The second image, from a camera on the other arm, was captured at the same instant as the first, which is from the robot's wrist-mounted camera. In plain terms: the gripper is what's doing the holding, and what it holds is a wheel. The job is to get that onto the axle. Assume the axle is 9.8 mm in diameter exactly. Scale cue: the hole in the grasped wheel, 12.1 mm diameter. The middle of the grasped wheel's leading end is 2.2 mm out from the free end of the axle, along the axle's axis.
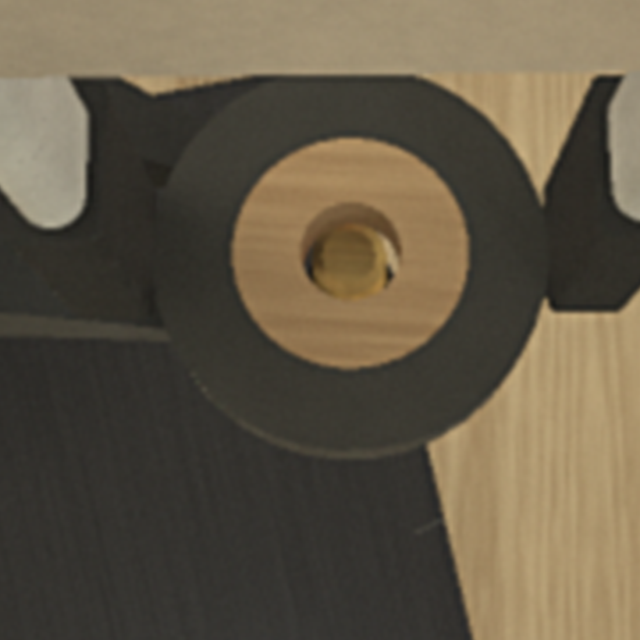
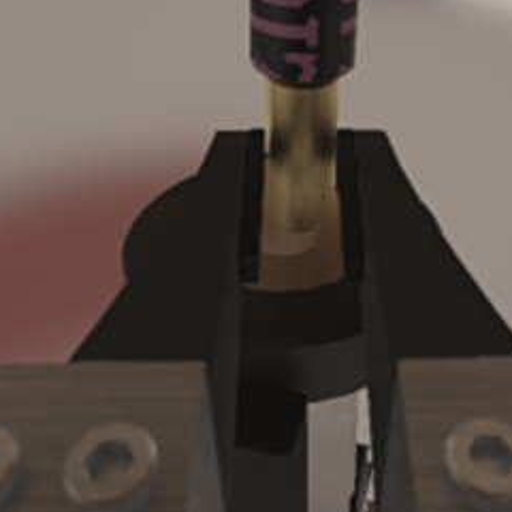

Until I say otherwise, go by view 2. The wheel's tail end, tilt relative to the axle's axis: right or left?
Right
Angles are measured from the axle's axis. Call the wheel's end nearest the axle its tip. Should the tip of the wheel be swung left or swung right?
It should be swung right.
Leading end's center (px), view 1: [351, 270]
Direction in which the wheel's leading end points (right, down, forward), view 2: [0.00, -0.88, -0.48]
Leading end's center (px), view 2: [284, 230]
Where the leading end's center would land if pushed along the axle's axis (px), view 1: [351, 273]
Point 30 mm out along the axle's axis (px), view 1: [347, 200]
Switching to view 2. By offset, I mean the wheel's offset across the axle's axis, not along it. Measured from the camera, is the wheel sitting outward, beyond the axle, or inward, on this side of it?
Outward
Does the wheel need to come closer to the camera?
Yes.
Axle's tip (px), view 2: [299, 222]
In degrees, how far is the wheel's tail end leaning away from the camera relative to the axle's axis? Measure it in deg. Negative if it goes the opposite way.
-1
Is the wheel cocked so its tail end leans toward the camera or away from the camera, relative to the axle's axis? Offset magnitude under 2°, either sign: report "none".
none
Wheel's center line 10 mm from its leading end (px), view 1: [350, 251]
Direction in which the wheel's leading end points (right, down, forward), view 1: [-0.02, 0.26, 0.97]
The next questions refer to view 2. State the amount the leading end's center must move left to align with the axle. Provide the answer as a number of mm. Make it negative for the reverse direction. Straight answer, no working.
-2.2
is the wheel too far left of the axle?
yes
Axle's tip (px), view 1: [349, 255]
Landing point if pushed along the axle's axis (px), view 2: [284, 218]
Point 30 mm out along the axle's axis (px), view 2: [296, 370]
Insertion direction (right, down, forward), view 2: [0.03, -0.87, -0.49]
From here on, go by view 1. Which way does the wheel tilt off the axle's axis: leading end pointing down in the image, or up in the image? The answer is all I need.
Down
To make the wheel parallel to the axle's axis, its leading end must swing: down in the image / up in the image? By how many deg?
Up, 2°
